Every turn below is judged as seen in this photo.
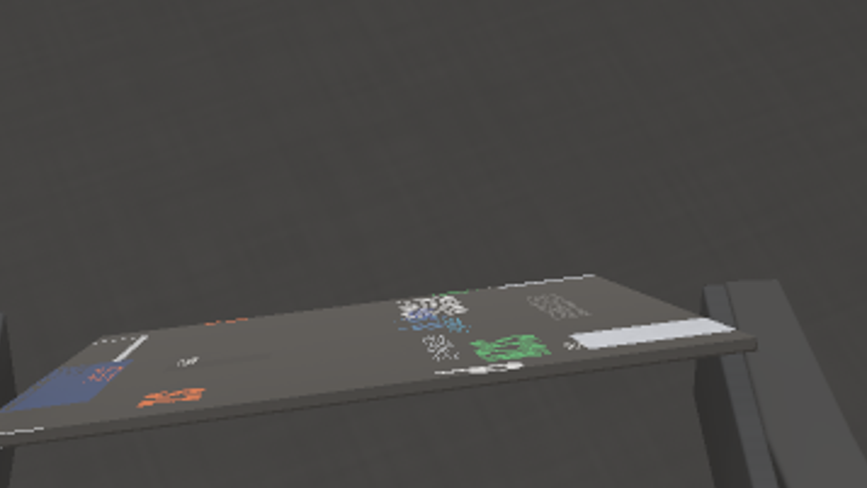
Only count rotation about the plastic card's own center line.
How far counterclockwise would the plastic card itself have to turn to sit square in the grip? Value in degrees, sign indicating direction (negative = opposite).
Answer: -4.9
